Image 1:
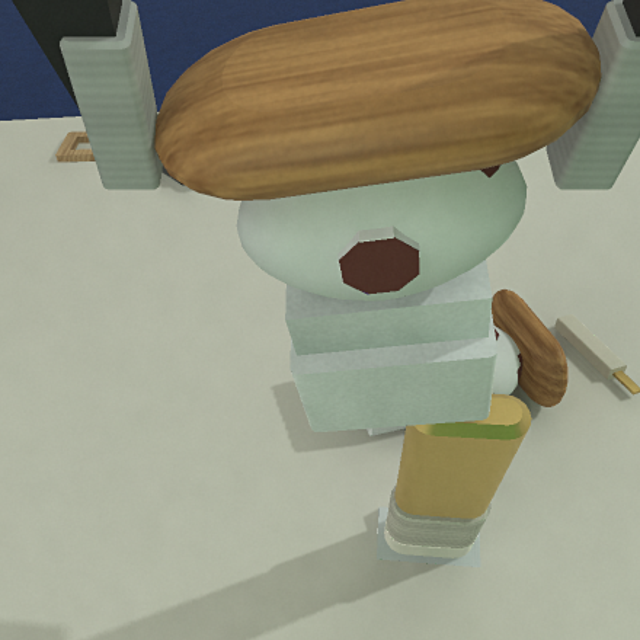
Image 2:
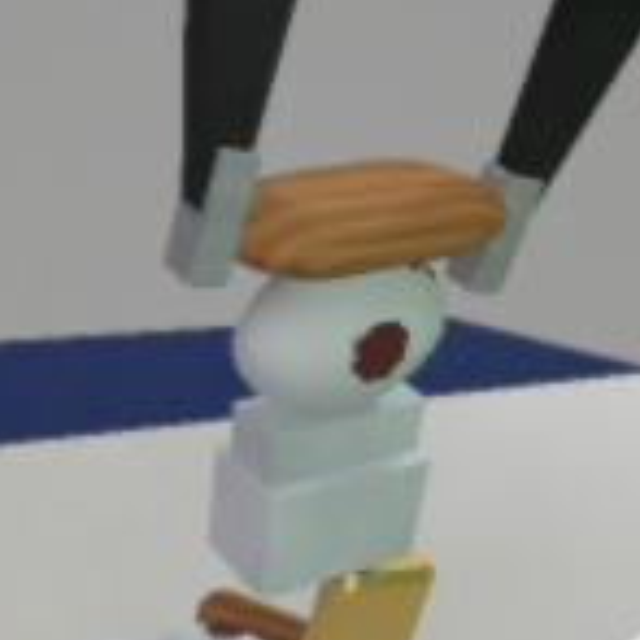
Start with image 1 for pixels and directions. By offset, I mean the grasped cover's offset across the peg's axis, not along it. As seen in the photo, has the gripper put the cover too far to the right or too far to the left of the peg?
It has put it too far to the left.
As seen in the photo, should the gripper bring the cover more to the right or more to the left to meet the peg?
It should bring it more to the right.
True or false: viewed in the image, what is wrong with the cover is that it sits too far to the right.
False
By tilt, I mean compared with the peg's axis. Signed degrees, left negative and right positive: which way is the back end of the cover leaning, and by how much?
-6.8°
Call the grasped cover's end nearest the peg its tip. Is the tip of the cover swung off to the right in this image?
Yes.
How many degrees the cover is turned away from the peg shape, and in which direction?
4.9° counterclockwise
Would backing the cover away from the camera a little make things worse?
Yes
